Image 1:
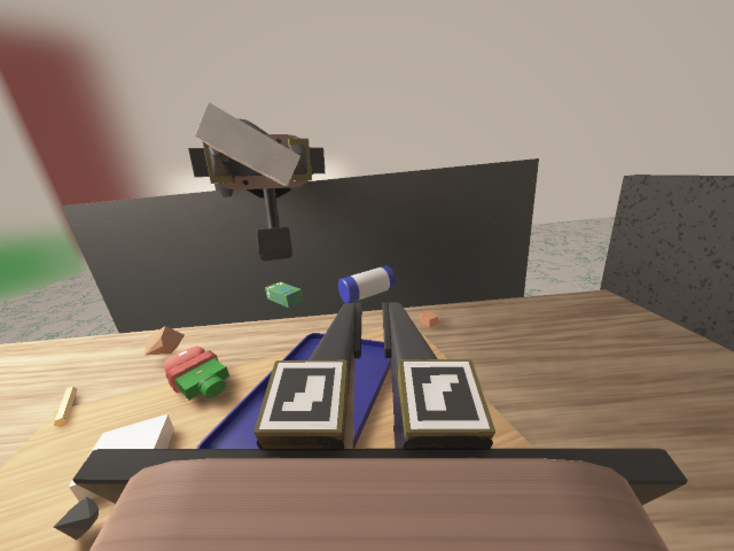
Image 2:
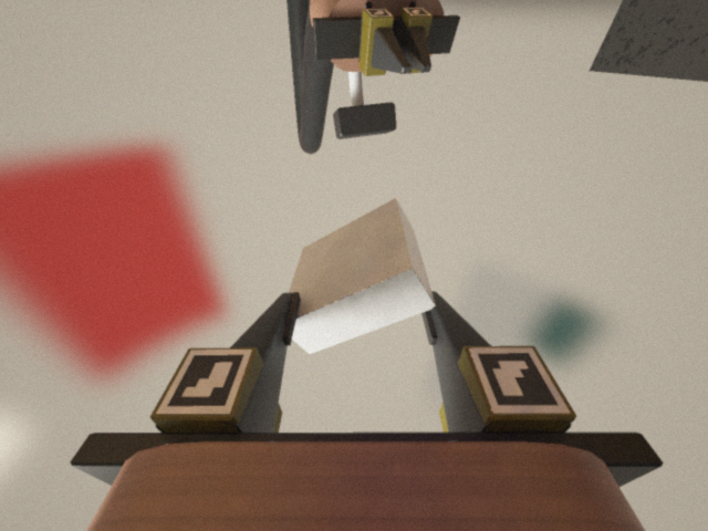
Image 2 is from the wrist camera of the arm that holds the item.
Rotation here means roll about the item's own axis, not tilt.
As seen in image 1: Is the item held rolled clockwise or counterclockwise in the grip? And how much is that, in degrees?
clockwise, 31°
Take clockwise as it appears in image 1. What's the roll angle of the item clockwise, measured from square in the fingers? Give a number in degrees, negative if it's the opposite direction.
31
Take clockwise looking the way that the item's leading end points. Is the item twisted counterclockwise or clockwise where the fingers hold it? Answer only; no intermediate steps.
counterclockwise
